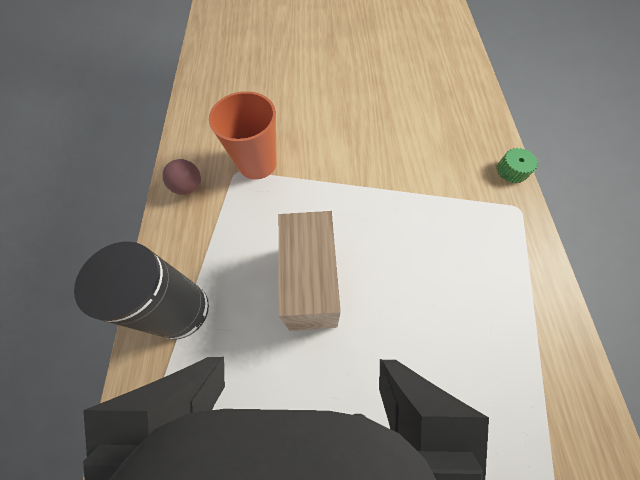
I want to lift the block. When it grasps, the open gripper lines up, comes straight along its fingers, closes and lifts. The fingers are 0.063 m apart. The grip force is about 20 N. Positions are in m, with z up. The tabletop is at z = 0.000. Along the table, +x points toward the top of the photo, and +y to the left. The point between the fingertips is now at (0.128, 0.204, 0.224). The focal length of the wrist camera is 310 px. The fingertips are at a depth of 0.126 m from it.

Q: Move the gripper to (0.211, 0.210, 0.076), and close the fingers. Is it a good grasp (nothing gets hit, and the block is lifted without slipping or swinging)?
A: Yes

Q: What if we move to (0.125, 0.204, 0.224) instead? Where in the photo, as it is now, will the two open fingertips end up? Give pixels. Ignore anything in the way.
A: (223, 380) and (379, 382)

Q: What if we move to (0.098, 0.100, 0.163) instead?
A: (443, 435) and (562, 437)
